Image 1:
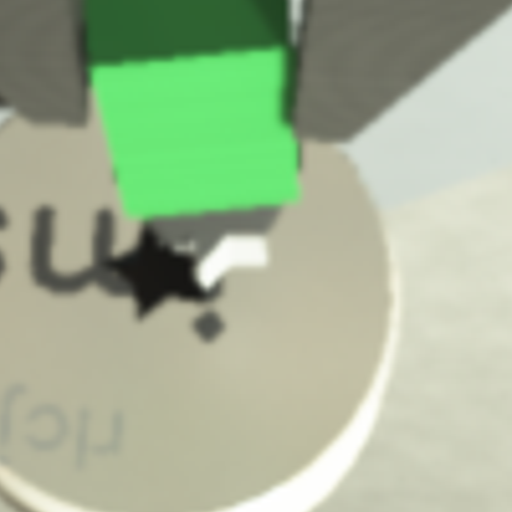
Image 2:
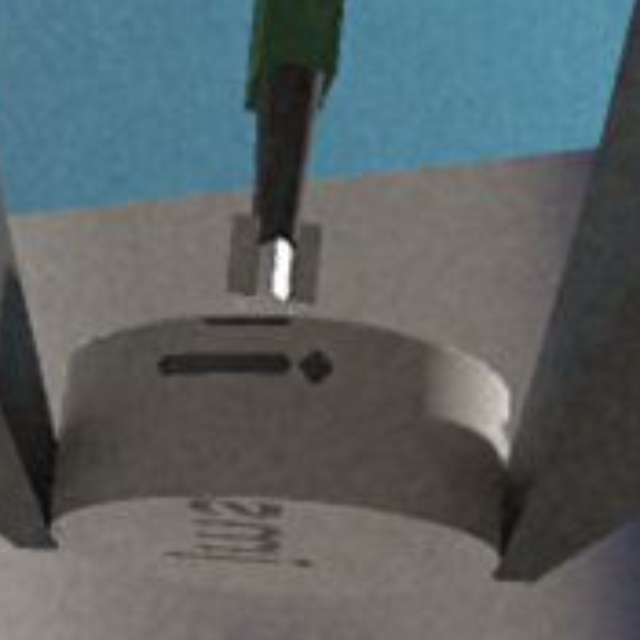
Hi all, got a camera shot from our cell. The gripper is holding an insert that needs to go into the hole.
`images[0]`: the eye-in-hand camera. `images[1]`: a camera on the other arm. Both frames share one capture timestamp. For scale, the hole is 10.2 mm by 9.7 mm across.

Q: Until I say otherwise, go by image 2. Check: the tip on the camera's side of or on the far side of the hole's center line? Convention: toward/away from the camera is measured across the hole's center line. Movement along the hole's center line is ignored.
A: far side

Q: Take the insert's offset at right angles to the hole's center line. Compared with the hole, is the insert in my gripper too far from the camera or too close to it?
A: It's too far from the camera.

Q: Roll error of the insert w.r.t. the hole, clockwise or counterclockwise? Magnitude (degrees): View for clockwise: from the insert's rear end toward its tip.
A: 9° counterclockwise

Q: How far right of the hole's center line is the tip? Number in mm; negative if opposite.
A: 0.0

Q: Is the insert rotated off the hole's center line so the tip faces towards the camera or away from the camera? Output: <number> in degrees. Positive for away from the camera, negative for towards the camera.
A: +3

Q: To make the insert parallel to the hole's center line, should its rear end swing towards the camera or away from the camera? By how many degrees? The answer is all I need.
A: 3° away

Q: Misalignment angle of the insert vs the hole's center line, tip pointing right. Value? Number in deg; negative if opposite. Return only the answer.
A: -1
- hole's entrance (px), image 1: (160, 267)
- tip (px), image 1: (217, 237)
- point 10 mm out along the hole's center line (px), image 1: (159, 234)
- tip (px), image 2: (268, 303)
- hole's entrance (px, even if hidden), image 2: (262, 384)
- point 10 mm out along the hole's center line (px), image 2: (270, 283)
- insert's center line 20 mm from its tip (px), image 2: (287, 107)
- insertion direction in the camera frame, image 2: [-0.07, 0.98, -0.16]
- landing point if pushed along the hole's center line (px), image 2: (261, 398)
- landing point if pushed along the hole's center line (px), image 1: (215, 268)
